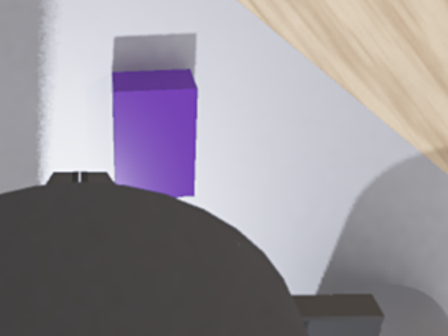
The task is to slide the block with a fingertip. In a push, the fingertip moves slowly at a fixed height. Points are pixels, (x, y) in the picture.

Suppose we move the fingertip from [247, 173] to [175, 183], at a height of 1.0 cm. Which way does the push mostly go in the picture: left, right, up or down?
left

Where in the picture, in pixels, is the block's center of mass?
[153, 134]

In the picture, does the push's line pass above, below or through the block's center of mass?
Below it

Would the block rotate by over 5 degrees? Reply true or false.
true
